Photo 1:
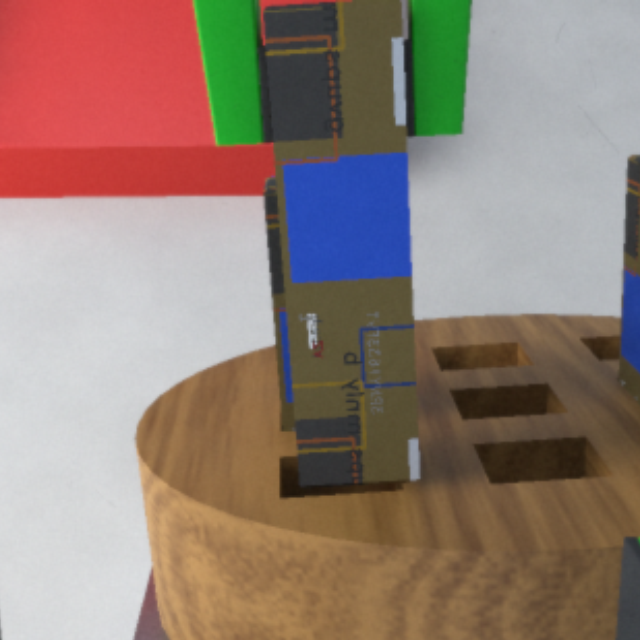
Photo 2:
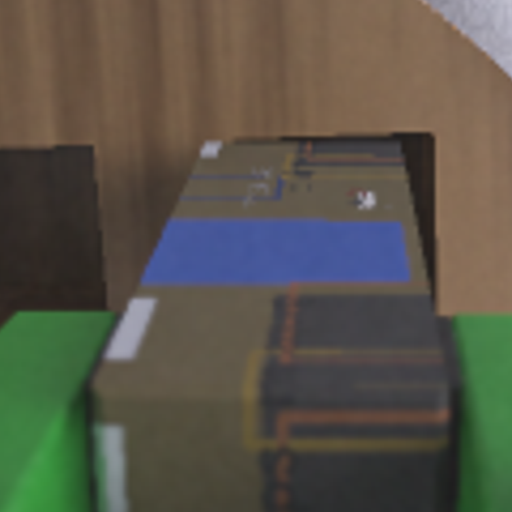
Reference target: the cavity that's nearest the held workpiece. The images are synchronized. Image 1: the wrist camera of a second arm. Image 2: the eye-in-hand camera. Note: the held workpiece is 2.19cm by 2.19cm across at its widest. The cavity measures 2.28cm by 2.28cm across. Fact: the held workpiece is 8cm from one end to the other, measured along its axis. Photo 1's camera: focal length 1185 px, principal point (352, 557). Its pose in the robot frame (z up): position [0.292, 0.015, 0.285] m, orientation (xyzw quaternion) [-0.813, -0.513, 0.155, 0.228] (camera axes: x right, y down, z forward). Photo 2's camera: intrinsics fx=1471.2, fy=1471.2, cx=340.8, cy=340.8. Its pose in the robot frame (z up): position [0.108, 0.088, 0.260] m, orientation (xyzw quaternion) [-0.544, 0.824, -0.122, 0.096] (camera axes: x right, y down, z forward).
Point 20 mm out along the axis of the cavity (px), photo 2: (336, 273)
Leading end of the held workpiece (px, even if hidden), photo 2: (303, 236)
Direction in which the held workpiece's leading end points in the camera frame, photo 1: [0.06, 0.93, 0.37]
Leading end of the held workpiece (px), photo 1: (359, 468)
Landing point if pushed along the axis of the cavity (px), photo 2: (303, 235)
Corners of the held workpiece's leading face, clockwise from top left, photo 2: (212, 148), (393, 149), (391, 321), (216, 321)
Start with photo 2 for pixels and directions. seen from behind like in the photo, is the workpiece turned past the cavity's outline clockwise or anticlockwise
clockwise
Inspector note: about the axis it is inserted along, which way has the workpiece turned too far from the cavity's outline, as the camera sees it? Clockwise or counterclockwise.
clockwise
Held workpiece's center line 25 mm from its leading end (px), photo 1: (351, 338)
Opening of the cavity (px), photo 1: (339, 472)
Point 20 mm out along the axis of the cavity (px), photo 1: (333, 371)
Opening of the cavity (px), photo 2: (337, 234)
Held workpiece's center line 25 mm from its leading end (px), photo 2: (297, 299)
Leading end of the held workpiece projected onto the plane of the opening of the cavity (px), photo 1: (359, 471)
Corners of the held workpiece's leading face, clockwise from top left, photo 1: (307, 455), (410, 449), (415, 481), (304, 488)
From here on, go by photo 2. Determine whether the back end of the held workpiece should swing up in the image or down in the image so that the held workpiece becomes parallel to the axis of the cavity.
Up
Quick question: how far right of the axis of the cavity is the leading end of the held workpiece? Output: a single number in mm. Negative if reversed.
-4
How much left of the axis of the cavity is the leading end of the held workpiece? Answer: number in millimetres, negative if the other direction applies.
4
